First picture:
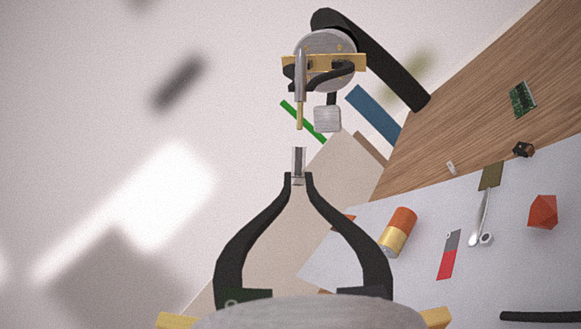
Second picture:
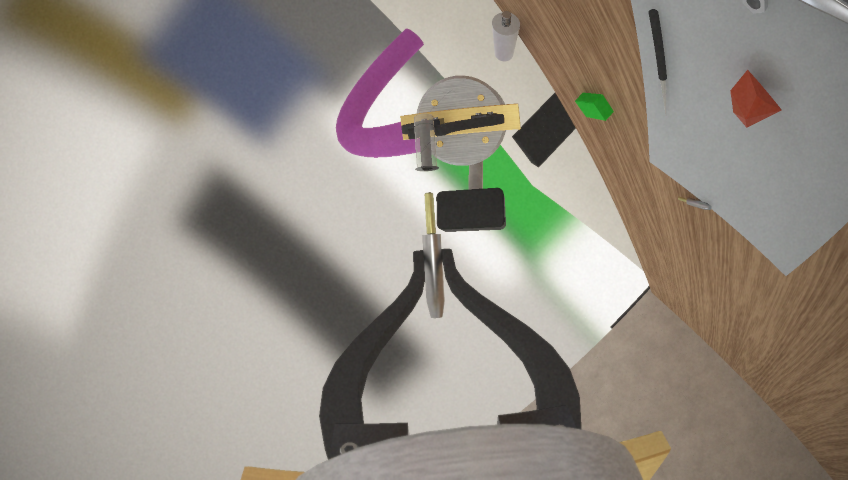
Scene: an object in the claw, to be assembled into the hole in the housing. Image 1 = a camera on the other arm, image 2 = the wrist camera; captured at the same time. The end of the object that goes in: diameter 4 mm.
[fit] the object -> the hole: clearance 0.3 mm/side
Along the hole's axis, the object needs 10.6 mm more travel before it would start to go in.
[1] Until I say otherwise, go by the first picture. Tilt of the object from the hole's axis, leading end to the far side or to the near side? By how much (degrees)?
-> 0 degrees
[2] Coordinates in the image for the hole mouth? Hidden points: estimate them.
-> (298,146)
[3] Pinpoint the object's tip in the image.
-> (299,130)
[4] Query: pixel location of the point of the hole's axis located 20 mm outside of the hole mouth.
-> (299,115)
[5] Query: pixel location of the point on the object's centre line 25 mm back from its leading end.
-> (300,91)
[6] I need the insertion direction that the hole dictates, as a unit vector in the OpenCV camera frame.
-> [-0.03, 1.00, 0.07]
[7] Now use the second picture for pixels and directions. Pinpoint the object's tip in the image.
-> (428,192)
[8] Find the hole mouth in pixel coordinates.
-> (427,168)
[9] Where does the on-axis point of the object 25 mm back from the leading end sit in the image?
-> (432,251)
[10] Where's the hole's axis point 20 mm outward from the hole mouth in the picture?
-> (430,214)
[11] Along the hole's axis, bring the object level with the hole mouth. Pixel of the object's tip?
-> (427,168)
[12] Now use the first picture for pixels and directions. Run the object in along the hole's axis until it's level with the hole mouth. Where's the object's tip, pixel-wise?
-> (298,146)
